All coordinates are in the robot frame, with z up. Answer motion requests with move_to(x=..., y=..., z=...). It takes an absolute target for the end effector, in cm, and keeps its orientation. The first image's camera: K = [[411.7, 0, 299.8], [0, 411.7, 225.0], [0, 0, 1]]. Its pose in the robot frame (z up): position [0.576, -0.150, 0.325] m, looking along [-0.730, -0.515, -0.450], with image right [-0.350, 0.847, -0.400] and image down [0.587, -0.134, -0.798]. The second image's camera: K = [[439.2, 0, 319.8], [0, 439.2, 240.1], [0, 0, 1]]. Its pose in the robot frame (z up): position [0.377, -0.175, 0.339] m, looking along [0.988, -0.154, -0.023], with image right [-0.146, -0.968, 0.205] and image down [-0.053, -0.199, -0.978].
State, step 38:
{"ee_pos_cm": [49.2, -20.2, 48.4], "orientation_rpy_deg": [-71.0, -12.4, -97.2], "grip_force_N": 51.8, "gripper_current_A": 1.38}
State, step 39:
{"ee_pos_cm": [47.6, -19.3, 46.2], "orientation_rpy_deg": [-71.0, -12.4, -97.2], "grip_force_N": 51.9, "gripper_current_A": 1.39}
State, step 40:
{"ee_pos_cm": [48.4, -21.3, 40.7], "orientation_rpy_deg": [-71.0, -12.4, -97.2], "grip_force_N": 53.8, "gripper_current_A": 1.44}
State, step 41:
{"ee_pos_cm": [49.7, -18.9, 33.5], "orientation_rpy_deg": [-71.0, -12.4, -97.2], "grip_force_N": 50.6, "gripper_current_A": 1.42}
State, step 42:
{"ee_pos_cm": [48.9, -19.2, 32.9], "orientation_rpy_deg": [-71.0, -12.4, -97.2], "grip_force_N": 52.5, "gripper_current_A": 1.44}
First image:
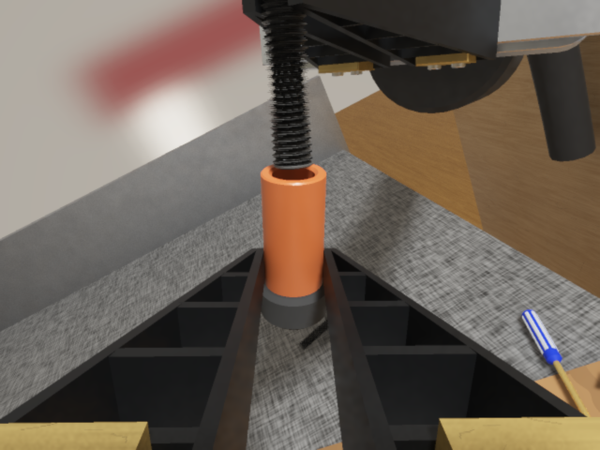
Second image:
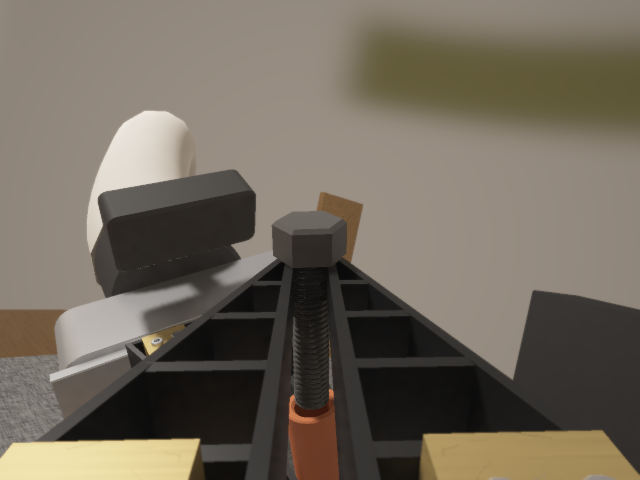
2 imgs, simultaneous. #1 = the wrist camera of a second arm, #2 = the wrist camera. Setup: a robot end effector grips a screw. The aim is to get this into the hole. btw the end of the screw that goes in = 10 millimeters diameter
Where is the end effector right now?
[48.9, -19.2, 32.9]
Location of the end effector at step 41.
[49.7, -18.9, 33.5]
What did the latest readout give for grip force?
52.5 N
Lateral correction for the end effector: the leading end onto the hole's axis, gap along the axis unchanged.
move_to(x=48.9, y=-19.2, z=32.9)
